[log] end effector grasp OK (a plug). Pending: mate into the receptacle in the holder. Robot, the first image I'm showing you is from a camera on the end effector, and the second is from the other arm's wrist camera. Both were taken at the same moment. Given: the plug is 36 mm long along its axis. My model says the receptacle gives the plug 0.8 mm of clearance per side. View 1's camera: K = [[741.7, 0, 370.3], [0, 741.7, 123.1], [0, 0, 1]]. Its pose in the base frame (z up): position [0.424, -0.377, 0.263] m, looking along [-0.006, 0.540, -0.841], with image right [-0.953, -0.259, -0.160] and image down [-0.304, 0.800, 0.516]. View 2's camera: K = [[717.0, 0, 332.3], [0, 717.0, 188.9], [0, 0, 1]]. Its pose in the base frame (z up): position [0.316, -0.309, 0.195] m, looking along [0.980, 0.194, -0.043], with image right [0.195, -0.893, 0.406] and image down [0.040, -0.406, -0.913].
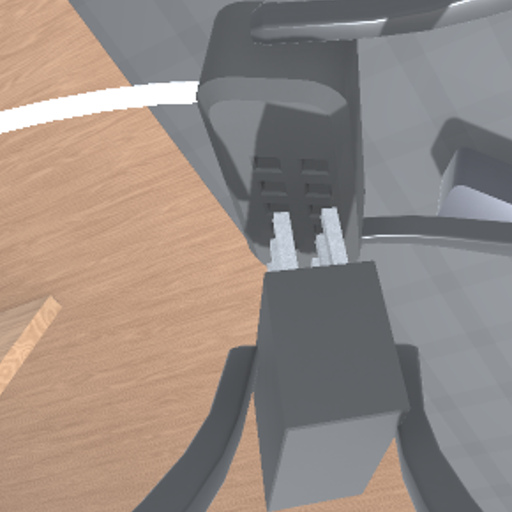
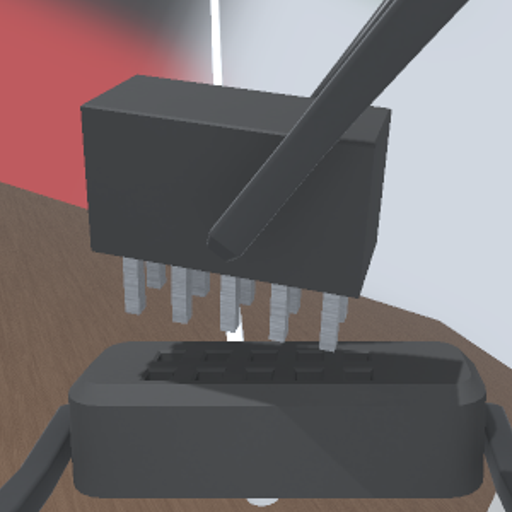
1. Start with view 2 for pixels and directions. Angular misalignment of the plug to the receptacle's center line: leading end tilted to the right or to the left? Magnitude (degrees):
2 degrees left
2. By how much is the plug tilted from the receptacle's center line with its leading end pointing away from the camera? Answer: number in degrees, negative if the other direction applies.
16
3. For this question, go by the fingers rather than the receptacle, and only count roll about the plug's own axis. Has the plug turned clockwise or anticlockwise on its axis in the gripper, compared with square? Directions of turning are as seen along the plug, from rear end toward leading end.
clockwise
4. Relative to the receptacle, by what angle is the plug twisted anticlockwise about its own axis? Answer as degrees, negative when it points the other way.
-11
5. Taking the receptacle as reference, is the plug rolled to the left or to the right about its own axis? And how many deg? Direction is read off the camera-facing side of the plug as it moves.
11 degrees left
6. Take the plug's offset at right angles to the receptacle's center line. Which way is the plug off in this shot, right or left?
It's off to the left.
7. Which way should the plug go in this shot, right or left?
It should go right.
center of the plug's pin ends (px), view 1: [296, 263]
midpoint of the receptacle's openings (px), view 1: [299, 210]
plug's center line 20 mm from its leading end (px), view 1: [314, 369]
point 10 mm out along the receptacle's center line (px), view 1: [292, 261]
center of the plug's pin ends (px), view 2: [238, 313]
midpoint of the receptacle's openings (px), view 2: [261, 364]
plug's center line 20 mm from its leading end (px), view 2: [240, 203]
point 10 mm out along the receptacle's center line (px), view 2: [260, 306]
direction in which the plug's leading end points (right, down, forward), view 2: [-0.07, 0.91, 0.41]
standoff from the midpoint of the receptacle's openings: 9 mm
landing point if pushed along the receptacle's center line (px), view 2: [239, 364]
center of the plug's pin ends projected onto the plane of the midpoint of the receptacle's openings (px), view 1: [301, 219]
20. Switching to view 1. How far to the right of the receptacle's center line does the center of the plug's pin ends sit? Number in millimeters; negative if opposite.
1
